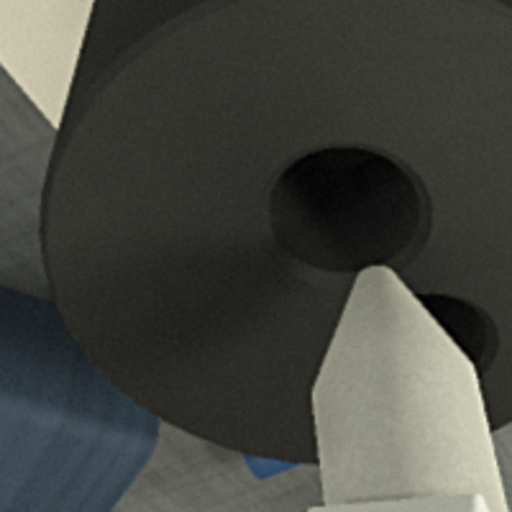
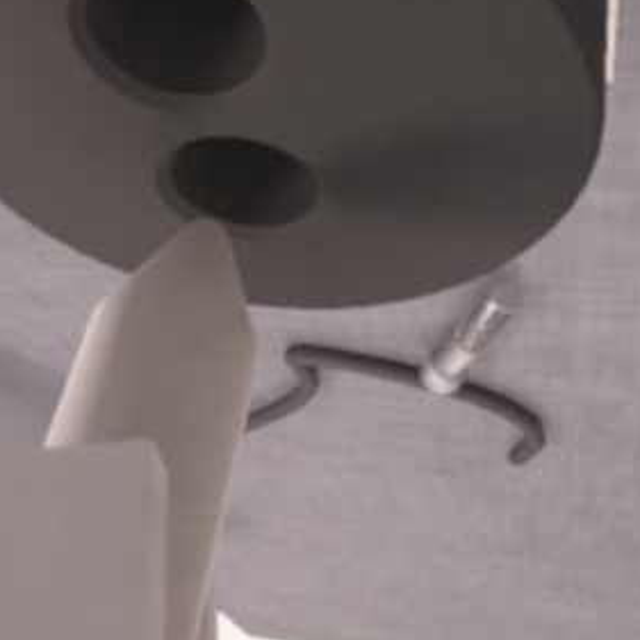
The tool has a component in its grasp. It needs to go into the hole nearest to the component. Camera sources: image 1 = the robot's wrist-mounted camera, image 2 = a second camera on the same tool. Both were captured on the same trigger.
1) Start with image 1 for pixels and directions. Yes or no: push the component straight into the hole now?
No. Tilt the component's back end 11.1° closer to the camera, pivoting on its leading end. Move the component 3 mm left and 3 mm closer to the camera. Then push it straight in.
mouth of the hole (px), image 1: [346, 220]
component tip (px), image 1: [375, 278]
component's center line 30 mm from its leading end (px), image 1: [410, 476]
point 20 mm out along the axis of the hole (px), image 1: [359, 315]
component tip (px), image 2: [207, 232]
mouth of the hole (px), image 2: [240, 193]
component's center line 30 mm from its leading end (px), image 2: [148, 429]
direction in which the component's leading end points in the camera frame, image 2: [0.22, -0.77, 0.59]
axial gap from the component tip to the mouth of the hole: 9 mm
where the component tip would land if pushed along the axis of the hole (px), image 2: [221, 175]
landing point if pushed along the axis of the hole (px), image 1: [369, 238]

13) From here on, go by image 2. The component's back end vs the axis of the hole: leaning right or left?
left

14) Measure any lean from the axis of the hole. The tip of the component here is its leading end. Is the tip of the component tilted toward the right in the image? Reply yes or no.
yes

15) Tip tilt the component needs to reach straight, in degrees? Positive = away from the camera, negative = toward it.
-10.9°
